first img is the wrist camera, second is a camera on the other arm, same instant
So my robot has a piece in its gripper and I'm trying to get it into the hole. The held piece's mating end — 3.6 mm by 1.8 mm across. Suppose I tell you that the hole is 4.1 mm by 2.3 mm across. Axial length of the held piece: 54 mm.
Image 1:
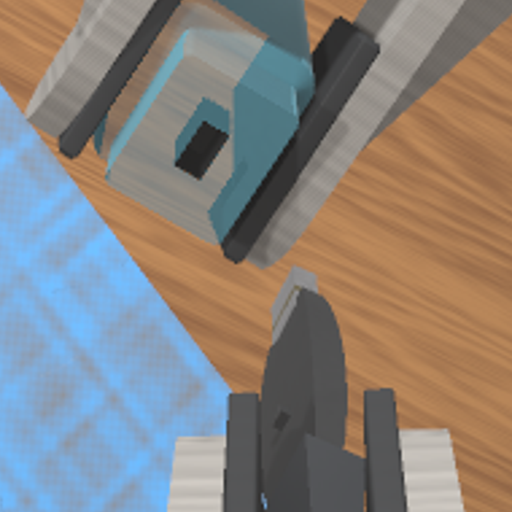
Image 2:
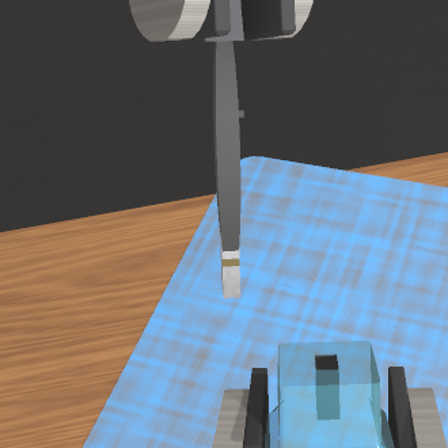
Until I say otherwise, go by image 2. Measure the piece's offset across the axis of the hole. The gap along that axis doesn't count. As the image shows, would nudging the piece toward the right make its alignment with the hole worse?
No

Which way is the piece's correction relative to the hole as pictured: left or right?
Right

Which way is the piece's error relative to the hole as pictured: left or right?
Left

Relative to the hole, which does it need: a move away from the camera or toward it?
toward
